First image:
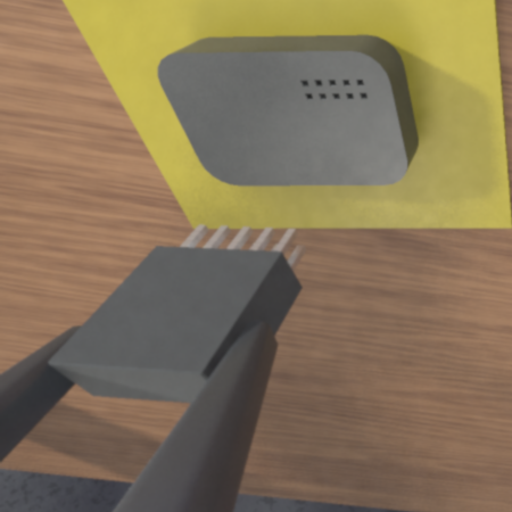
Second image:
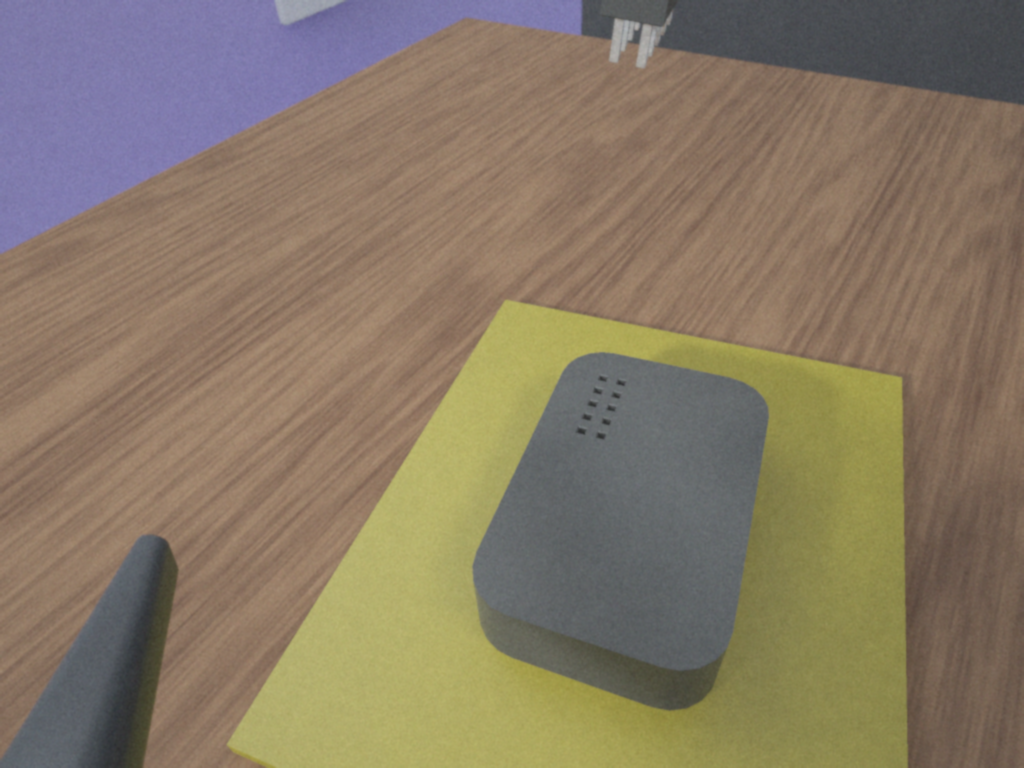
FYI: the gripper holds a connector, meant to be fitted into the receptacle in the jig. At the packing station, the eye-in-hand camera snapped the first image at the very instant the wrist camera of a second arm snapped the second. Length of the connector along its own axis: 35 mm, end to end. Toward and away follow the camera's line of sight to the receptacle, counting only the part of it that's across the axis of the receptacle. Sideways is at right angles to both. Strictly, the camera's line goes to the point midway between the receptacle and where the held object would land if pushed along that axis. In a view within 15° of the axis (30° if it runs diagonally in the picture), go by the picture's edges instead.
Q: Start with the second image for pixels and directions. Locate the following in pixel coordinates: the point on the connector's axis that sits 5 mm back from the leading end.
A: (645, 13)

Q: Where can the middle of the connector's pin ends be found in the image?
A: (641, 40)

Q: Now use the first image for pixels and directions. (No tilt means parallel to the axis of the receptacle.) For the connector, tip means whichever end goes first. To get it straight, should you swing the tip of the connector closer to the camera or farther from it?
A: farther

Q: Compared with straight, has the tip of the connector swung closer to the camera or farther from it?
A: closer

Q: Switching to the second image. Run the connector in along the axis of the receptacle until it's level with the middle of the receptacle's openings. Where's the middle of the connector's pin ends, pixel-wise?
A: (616, 368)

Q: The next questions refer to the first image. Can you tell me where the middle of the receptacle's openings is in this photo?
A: (334, 89)

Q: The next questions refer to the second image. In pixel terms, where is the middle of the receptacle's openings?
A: (602, 405)

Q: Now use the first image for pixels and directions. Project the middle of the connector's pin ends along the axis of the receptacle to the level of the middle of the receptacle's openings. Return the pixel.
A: (374, 89)

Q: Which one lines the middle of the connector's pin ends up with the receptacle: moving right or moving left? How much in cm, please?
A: 1.0 cm left

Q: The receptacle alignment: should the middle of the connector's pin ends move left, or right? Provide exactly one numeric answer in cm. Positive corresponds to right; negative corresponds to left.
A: -1.0

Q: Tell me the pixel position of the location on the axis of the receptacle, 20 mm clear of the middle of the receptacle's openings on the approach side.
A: (311, 112)

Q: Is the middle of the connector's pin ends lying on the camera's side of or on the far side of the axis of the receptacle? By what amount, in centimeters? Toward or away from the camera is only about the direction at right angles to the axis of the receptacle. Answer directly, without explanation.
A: 1.1 cm to the camera's side

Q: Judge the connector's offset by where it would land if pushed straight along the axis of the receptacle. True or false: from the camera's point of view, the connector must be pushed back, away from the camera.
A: True

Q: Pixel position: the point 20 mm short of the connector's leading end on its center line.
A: (197, 312)

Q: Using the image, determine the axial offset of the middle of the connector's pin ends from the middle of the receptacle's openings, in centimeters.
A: 8.6

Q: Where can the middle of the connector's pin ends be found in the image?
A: (253, 237)

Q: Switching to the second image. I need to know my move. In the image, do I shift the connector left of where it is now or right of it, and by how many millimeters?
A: Left of it, 3 mm

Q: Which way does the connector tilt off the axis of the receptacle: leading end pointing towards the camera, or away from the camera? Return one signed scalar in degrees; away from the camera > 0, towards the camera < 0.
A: 4.9

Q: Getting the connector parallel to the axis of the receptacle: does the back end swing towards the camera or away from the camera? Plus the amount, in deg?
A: 4.9° away
